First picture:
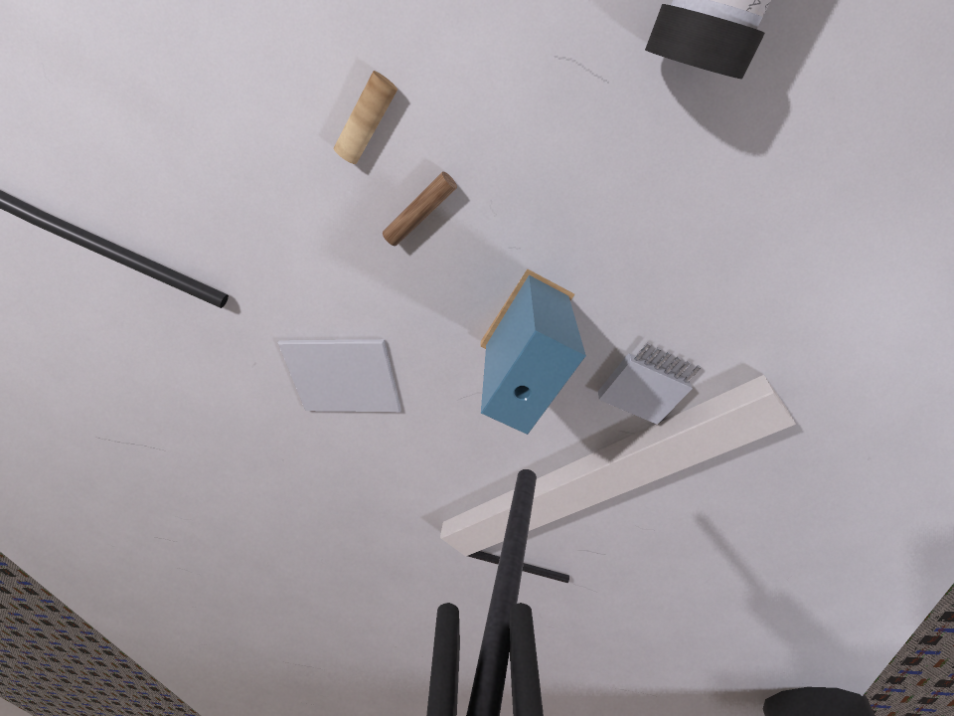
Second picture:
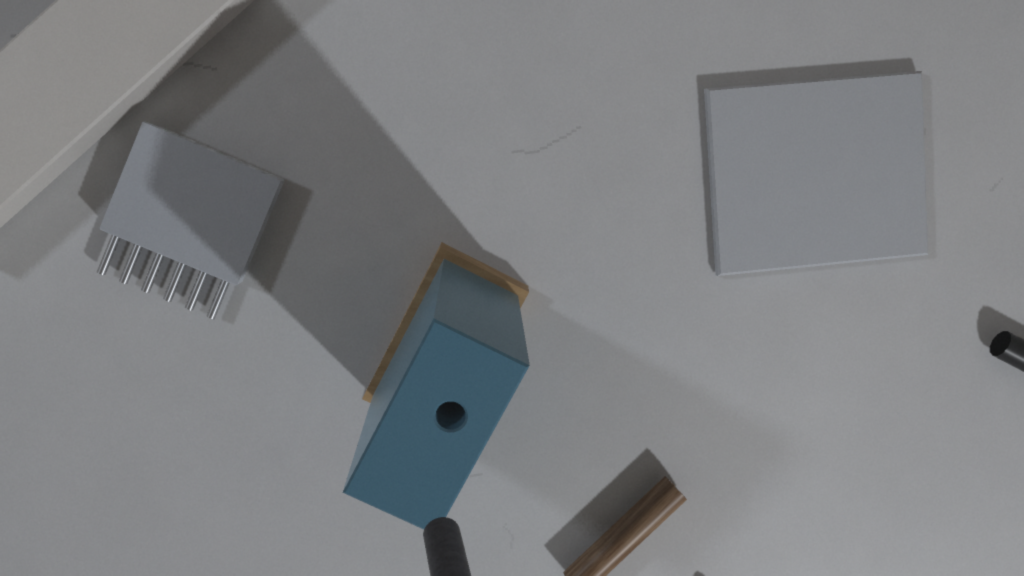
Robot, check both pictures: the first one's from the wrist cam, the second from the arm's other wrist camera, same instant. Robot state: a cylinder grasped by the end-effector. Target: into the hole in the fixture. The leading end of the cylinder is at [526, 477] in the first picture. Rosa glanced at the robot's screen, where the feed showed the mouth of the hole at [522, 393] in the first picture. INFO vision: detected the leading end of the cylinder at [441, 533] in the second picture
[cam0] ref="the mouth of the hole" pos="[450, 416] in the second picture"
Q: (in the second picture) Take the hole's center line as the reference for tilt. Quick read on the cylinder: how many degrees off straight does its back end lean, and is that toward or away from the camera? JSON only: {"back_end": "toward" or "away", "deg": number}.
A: {"back_end": "away", "deg": 4}
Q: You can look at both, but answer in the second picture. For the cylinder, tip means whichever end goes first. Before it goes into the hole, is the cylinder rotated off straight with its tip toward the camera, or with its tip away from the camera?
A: It's rotated with its tip toward the camera.
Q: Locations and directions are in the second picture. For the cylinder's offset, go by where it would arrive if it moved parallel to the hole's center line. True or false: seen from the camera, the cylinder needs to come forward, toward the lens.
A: True
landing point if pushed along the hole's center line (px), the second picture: [450, 420]
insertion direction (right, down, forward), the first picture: [0.05, -0.49, 0.87]
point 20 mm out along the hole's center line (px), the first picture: [524, 429]
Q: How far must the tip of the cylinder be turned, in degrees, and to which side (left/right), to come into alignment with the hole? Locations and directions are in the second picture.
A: 9 degrees, right
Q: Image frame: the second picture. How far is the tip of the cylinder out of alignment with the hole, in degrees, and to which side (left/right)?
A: 9 degrees, left
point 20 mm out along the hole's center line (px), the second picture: [446, 462]
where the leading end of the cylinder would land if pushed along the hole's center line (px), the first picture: [522, 390]
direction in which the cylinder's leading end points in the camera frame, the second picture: [-0.19, -0.31, 0.93]
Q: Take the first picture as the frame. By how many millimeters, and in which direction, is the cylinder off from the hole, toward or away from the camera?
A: 0.9 mm toward the camera
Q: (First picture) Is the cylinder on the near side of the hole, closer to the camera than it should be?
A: Yes
